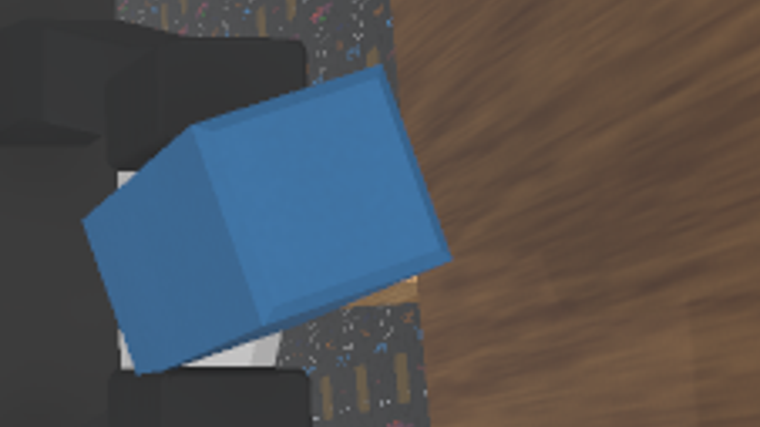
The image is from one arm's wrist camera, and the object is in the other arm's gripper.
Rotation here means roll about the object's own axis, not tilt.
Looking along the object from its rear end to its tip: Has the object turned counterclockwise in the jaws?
no
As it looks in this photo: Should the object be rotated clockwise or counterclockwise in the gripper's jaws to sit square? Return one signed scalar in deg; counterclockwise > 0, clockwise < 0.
-18
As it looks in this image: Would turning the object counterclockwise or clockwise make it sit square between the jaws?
clockwise
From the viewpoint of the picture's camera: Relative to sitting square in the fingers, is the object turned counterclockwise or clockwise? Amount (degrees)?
counterclockwise, 18°
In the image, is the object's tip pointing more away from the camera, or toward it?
toward
